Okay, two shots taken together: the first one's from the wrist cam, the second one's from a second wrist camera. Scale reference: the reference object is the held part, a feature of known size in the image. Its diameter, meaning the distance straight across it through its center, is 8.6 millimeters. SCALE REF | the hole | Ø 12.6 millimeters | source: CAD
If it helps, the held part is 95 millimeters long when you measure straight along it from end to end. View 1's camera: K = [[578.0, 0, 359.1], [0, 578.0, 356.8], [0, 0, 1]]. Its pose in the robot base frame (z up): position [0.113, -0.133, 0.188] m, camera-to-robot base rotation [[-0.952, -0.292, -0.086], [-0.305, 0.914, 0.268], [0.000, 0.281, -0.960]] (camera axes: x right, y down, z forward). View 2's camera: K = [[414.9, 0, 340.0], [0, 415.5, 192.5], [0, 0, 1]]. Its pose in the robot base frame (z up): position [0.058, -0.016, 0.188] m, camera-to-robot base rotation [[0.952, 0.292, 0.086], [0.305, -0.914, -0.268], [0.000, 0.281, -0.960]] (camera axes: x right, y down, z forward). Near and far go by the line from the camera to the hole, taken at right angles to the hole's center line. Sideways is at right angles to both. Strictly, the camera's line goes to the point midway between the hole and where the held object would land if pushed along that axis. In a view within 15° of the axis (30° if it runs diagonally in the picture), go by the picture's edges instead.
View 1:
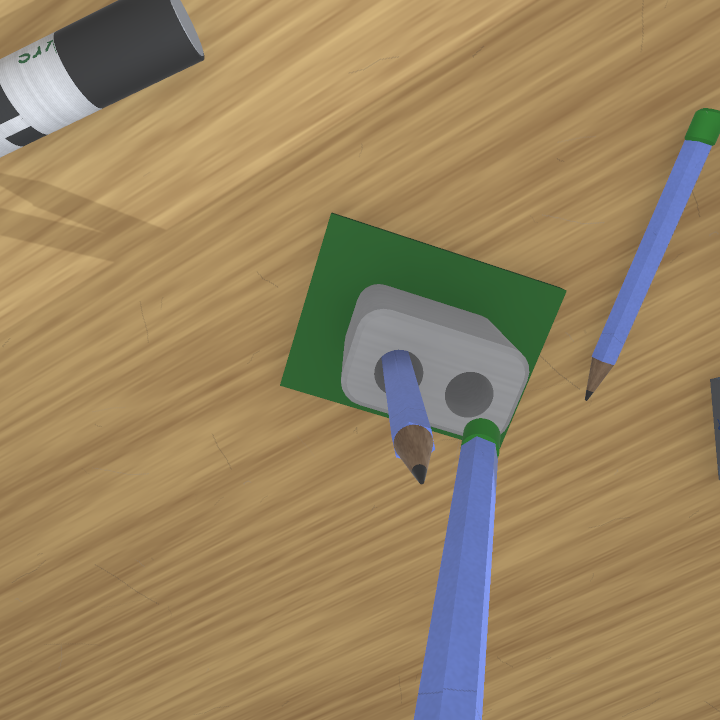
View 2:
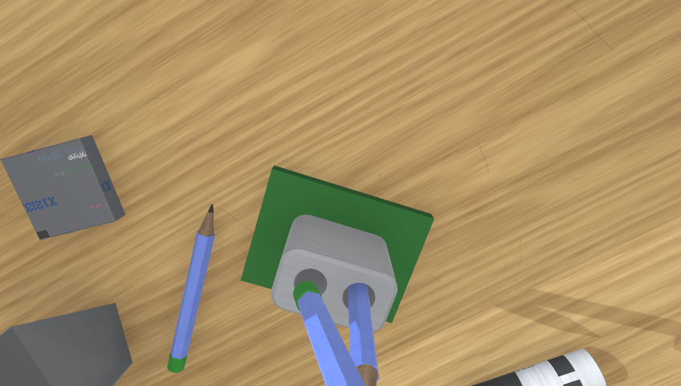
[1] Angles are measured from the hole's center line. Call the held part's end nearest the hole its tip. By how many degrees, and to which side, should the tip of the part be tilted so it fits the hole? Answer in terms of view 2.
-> 13° to the right
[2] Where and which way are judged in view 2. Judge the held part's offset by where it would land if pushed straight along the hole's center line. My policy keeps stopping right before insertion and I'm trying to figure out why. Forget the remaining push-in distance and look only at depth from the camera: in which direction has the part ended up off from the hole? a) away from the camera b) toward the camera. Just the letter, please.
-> b
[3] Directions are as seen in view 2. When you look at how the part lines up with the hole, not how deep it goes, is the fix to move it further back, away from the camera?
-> Yes
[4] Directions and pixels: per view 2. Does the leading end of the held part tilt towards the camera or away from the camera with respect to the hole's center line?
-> Away
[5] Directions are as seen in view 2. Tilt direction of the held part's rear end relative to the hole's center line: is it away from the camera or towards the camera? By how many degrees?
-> Towards, 9°
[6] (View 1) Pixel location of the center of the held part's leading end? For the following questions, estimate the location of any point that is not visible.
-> (481, 432)
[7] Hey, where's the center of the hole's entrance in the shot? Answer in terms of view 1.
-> (469, 394)
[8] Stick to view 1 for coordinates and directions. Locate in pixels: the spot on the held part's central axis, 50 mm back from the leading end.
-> (464, 585)
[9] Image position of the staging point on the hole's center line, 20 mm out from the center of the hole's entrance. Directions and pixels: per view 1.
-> (485, 425)
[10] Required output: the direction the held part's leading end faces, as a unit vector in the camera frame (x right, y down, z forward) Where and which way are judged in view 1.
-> [0.25, -0.38, 0.89]
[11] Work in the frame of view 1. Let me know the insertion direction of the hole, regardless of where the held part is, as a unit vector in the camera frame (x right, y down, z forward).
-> [0.00, -0.28, 0.96]
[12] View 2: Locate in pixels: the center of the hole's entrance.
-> (310, 283)
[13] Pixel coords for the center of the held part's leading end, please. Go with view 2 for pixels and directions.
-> (305, 291)
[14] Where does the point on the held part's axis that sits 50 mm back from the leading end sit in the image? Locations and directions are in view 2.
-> (341, 377)
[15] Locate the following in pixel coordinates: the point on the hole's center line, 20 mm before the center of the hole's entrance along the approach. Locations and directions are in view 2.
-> (306, 313)
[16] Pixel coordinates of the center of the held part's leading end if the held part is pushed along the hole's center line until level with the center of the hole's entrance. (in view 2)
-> (308, 273)
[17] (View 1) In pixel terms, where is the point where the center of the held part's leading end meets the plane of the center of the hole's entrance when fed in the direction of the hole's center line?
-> (471, 410)
